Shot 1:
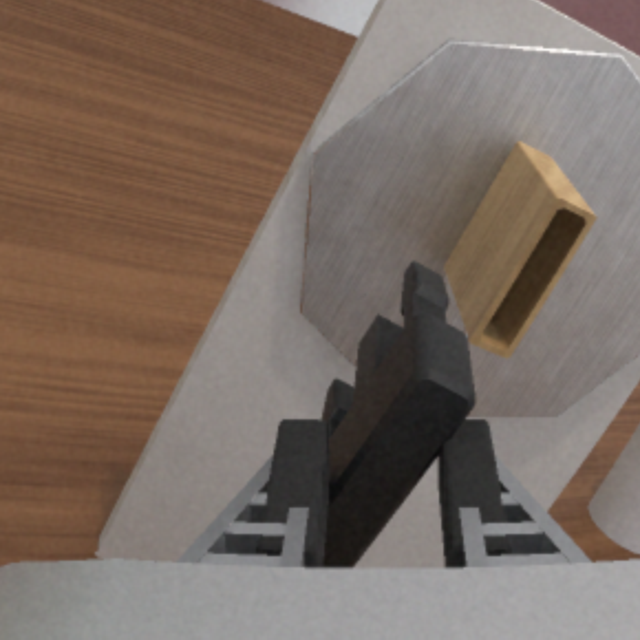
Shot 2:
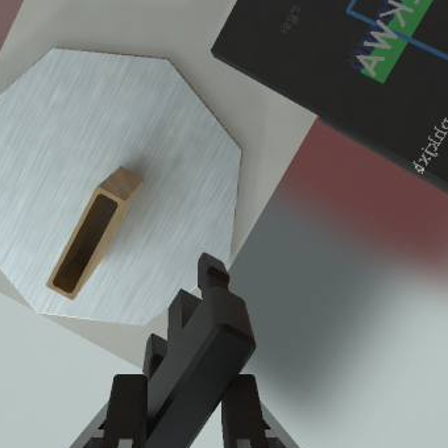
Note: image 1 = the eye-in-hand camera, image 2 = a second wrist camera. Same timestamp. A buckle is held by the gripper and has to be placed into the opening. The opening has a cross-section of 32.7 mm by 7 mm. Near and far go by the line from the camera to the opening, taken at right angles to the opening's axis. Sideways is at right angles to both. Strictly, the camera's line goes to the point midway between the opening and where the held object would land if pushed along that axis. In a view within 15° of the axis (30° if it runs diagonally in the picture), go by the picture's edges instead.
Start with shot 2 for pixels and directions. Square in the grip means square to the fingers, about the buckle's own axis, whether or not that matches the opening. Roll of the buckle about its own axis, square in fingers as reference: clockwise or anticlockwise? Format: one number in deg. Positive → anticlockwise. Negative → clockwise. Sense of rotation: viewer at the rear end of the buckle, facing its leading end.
-31
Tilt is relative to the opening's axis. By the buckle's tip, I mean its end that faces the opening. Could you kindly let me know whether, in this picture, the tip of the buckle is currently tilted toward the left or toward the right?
The tip is tilted toward the left.
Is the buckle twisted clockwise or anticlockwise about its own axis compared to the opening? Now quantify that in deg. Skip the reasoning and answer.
3 deg clockwise
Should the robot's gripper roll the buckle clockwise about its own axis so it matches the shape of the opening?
No
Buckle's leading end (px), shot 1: (383, 335)
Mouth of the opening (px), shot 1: (532, 281)
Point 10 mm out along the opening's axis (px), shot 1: (544, 303)
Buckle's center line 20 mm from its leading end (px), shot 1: (381, 392)
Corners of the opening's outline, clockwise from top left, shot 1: (559, 205), (588, 219), (506, 351), (477, 339)
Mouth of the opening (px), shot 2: (84, 244)
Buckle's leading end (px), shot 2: (184, 303)
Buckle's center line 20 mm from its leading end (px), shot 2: (186, 341)
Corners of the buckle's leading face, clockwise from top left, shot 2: (203, 251), (224, 262), (166, 353), (145, 342)
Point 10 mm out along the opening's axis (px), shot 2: (76, 254)
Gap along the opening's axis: 29.6 mm
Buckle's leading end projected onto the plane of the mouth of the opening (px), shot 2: (193, 266)
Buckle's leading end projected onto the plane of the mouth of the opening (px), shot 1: (369, 262)
